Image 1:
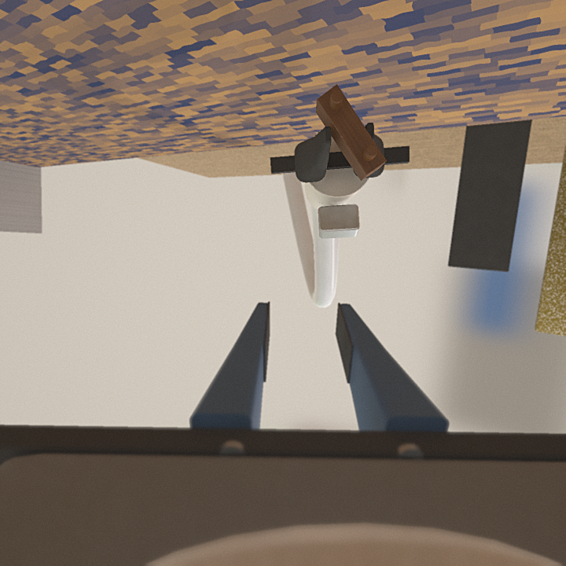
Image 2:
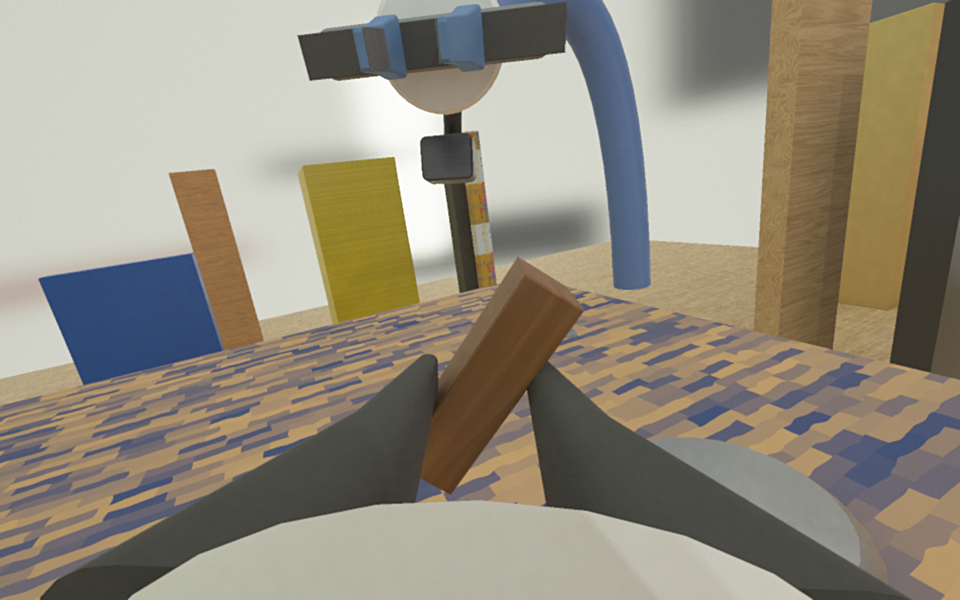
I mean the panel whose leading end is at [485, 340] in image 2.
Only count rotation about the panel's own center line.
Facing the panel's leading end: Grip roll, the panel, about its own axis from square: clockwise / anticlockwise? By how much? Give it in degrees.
anticlockwise, 31 deg
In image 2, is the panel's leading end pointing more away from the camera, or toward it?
away
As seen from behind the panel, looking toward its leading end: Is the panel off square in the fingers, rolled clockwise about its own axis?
yes
